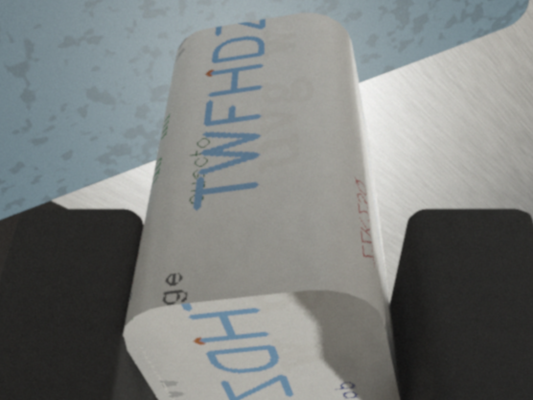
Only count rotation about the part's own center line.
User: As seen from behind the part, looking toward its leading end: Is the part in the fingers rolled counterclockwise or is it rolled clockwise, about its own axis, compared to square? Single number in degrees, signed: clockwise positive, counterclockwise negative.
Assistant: -12
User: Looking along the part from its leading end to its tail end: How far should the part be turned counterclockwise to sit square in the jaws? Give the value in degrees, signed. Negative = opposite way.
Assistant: 12
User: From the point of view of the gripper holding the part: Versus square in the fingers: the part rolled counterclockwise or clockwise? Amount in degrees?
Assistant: Counterclockwise, 12 degrees
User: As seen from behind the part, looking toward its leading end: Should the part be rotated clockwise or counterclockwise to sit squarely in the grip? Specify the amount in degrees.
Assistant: Clockwise, 12 degrees
